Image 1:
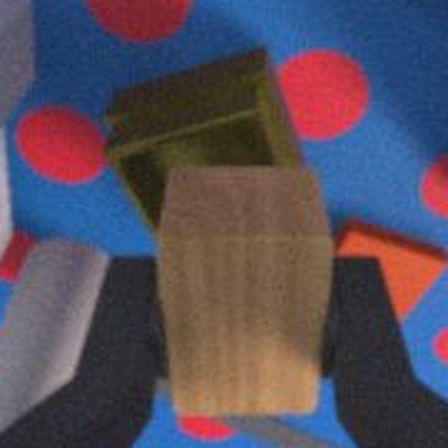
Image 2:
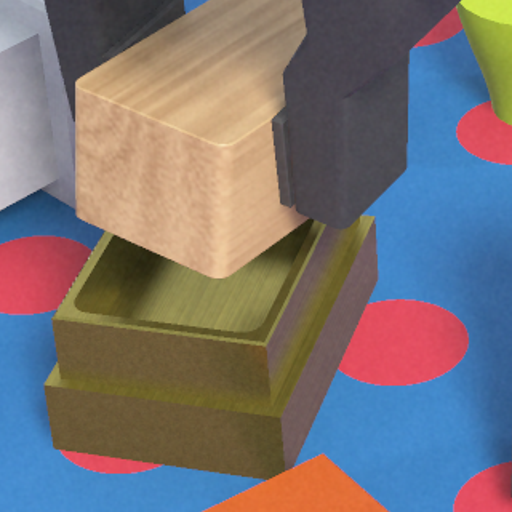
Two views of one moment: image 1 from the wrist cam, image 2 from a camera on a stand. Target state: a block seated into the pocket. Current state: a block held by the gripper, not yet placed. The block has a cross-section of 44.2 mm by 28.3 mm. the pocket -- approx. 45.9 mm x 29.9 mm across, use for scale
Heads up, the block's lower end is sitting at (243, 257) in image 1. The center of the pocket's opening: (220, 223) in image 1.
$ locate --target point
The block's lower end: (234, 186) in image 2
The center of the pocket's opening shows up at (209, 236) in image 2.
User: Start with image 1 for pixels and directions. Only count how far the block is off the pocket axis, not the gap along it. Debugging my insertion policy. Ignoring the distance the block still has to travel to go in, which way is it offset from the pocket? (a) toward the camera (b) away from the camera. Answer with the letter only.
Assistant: a
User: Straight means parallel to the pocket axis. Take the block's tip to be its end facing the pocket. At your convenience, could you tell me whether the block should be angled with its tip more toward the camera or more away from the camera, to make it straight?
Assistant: Toward
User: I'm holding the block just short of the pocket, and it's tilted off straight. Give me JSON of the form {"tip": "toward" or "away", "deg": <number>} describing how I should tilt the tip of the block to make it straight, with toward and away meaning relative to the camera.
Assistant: {"tip": "toward", "deg": 5.2}
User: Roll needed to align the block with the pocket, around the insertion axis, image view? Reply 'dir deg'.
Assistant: ccw 19.2
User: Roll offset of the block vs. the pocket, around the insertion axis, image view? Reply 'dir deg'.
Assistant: cw 19.2
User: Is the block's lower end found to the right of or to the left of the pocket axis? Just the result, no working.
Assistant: right
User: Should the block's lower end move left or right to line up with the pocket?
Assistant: left
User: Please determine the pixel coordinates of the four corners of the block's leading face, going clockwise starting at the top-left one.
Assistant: (167, 166), (318, 165), (304, 331), (181, 332)
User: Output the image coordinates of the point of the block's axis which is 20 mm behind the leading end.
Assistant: (244, 327)
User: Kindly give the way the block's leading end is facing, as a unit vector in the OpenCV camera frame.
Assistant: [-0.02, -0.57, 0.82]
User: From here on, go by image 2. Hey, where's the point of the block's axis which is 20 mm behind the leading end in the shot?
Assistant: (238, 71)
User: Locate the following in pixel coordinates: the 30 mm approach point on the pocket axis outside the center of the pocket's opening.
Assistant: (192, 70)
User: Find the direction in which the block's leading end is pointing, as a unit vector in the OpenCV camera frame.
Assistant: [-0.02, 0.81, 0.59]
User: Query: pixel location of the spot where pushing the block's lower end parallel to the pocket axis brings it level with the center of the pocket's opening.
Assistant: (239, 245)
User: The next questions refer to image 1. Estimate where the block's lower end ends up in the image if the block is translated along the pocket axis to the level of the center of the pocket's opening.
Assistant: (245, 223)
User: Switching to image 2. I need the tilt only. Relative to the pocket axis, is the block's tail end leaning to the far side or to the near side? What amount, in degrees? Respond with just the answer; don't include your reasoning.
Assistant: far side, 1.0 degrees
